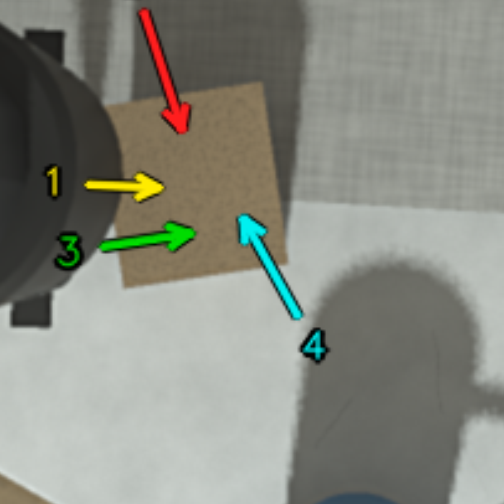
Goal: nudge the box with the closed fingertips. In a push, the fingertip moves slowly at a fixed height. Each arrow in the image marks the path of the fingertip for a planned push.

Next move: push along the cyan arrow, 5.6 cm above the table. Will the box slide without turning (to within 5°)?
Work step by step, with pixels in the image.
The push goes from [297, 315] to [243, 219].
In the image, it goes mostly up.
The center of mass is at [200, 187].
The push's line passes right of the center of mass.
Pushing up, right of the center of mass, turns it counterclockwise.
Answer: No
